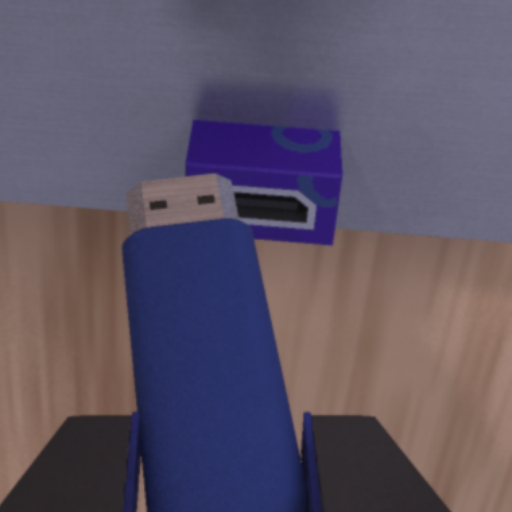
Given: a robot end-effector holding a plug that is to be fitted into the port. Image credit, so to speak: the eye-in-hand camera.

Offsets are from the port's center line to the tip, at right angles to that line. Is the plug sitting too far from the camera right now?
No

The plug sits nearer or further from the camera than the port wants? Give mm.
Nearer, 13.0 mm.

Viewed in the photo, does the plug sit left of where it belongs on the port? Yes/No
Yes

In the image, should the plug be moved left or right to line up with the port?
Right

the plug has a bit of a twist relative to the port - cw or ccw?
ccw

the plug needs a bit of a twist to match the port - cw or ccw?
cw

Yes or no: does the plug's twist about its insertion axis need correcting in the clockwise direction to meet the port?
Yes

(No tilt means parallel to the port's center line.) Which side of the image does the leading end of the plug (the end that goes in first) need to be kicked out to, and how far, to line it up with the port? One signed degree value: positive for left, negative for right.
-14°

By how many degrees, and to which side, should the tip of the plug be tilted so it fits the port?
14° to the right

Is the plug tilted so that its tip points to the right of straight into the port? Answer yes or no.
no

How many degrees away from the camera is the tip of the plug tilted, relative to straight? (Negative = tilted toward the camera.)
-13°

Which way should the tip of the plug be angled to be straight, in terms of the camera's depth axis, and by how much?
Away from the camera, 13°
